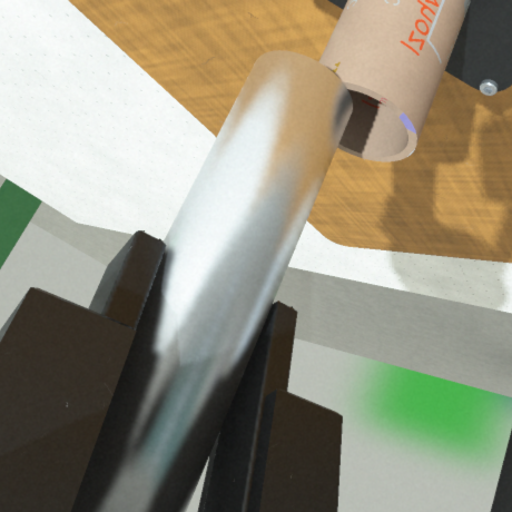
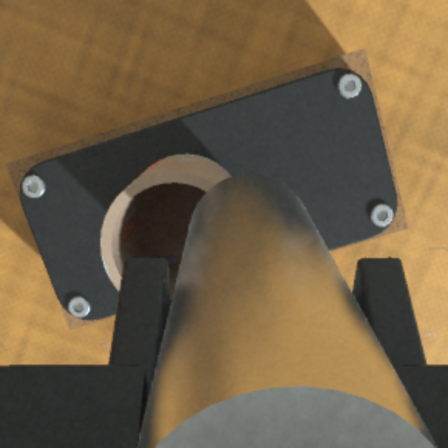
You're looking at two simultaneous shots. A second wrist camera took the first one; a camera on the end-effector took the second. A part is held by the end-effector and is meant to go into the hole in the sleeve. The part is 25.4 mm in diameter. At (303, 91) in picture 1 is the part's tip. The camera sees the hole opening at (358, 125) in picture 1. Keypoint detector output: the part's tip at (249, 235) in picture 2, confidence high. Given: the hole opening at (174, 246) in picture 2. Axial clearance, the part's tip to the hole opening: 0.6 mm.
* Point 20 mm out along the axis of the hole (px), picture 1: (330, 191)
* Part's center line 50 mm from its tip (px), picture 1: (219, 273)
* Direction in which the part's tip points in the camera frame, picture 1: [0.30, -0.89, 0.35]
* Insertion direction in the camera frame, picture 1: [0.33, -0.89, 0.32]
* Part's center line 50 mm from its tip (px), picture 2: (259, 307)
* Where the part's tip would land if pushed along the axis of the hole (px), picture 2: (249, 234)
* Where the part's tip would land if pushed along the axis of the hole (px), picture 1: (304, 89)

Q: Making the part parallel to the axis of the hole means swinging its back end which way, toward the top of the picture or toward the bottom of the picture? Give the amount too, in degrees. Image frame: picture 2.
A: Up, 2°

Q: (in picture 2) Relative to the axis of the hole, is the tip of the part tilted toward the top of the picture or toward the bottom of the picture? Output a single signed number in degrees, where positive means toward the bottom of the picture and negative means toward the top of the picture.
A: -2

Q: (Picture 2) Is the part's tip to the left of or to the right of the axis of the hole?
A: Right

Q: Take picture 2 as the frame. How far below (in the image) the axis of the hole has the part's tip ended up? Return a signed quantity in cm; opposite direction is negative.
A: -0.25

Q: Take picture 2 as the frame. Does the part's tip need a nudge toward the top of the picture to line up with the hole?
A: No

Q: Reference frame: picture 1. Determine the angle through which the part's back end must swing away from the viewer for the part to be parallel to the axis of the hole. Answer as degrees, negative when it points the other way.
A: 2

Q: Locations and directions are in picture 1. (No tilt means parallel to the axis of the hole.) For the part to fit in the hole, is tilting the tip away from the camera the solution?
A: No
